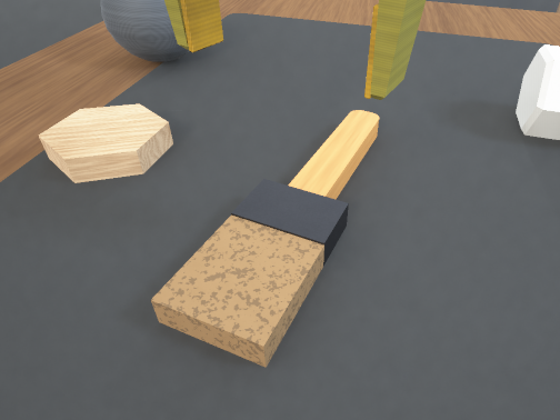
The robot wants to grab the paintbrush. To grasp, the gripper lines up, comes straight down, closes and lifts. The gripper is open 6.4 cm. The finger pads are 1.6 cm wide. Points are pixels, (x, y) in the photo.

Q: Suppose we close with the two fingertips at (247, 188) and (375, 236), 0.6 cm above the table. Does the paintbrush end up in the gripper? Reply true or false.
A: true
